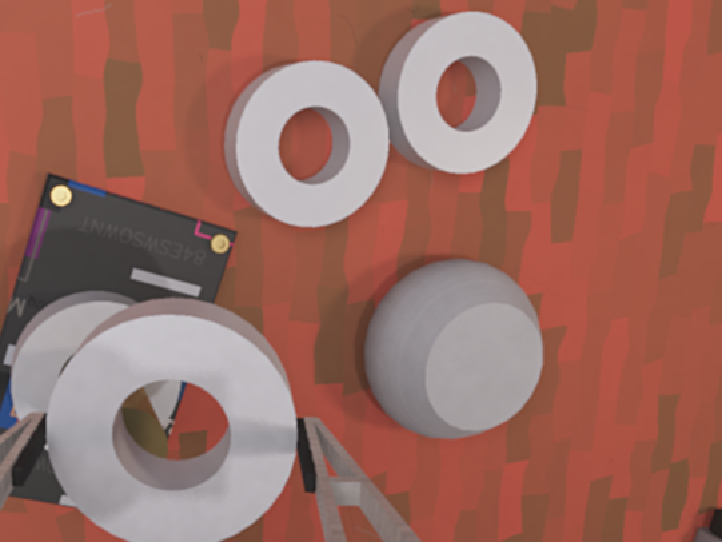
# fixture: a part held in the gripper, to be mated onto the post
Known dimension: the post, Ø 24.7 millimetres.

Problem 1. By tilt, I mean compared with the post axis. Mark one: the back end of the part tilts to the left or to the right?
left
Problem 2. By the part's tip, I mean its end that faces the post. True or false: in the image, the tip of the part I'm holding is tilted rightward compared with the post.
True
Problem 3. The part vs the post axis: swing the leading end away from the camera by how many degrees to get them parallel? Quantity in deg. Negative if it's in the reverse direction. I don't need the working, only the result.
-6
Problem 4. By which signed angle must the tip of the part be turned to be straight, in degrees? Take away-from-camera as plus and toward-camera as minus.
-6°
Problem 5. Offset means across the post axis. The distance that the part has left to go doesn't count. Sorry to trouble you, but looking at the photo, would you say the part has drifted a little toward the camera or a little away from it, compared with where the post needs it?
toward
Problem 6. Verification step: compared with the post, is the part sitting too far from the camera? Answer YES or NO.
NO
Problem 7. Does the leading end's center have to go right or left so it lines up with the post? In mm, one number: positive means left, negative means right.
16
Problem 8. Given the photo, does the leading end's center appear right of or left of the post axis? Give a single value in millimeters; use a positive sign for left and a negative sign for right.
-16
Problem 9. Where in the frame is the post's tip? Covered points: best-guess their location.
[120, 452]
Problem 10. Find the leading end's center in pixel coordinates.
[176, 409]
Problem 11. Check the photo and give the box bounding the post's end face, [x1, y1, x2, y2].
[72, 407, 167, 496]
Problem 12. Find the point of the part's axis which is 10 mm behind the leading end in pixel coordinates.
[173, 427]
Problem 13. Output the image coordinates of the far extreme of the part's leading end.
[214, 508]
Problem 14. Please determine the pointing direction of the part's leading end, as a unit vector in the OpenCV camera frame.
[0.01, -0.22, 0.98]
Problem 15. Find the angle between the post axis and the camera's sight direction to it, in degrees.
26°
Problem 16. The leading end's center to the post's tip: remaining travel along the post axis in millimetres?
17 mm
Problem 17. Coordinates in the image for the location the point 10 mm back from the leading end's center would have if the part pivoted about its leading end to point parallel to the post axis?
[185, 426]
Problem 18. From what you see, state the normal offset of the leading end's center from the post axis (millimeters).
21 mm
